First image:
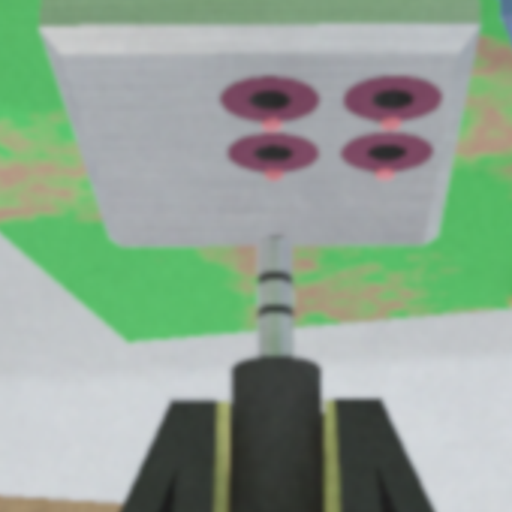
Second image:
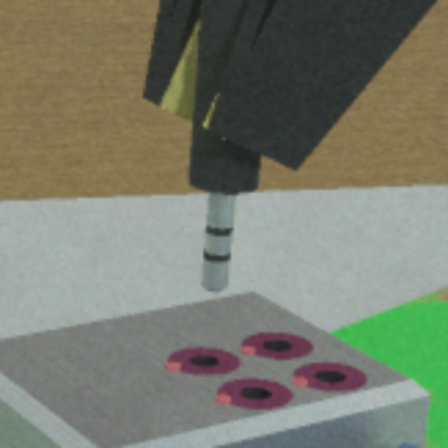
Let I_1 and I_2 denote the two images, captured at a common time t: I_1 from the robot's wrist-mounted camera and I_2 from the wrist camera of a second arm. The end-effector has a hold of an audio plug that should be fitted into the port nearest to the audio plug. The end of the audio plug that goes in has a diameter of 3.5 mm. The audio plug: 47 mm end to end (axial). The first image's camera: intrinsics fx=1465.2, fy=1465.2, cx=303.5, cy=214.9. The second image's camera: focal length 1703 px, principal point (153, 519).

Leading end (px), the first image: (274, 239)
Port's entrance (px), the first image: (273, 153)
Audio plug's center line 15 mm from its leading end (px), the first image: (276, 380)
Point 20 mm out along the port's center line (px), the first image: (272, 334)
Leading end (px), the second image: (214, 289)
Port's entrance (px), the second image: (204, 361)
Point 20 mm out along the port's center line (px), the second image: (211, 215)
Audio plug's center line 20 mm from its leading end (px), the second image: (227, 136)
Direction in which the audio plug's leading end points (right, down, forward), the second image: [-0.07, 0.88, 0.46]
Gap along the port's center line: 10 mm
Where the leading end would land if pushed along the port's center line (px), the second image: (210, 360)
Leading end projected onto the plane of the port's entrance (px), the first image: (275, 150)
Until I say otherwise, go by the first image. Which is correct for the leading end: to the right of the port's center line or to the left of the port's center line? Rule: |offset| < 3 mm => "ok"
ok
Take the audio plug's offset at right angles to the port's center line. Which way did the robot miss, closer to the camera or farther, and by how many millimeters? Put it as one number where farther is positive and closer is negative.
-1 mm
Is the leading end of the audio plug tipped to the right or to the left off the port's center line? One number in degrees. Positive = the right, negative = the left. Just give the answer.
-0.6
